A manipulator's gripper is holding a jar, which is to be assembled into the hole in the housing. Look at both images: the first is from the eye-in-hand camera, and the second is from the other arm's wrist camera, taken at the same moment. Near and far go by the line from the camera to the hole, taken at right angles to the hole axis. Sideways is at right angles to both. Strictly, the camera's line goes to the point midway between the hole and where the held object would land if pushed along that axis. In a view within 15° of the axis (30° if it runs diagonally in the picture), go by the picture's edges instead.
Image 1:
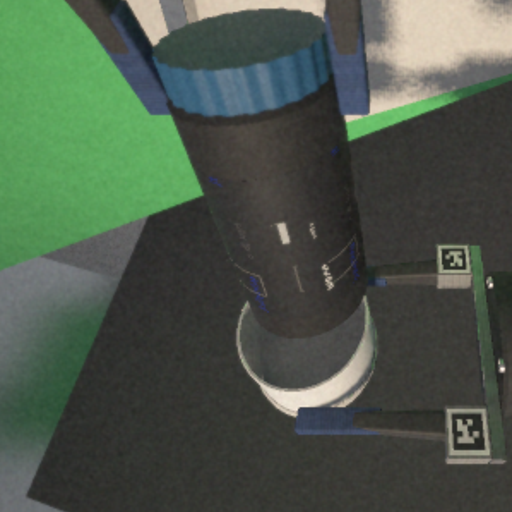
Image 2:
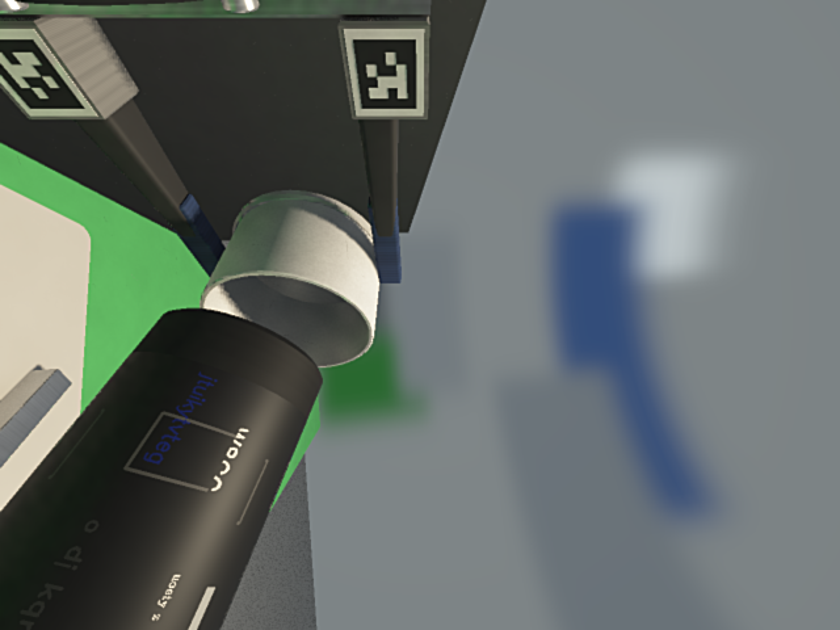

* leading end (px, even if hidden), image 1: (310, 286)
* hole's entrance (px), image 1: (303, 319)
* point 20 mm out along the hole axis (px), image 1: (294, 299)
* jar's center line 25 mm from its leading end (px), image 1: (299, 245)
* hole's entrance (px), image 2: (291, 329)
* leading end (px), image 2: (249, 351)
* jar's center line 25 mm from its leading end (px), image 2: (202, 433)
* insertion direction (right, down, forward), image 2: [0.00, -0.80, 0.60]
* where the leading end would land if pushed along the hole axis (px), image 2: (260, 323)
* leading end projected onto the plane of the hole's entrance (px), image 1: (315, 297)

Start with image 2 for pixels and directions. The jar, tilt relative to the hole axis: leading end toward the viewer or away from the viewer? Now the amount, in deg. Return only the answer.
7° toward

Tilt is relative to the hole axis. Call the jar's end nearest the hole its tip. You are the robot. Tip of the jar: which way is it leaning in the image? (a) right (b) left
a

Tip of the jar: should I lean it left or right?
Left.

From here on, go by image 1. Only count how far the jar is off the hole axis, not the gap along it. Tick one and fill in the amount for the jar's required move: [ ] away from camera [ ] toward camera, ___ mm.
Toward camera, 6 mm

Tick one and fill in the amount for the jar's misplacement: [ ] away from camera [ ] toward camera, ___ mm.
Away from camera, 6 mm
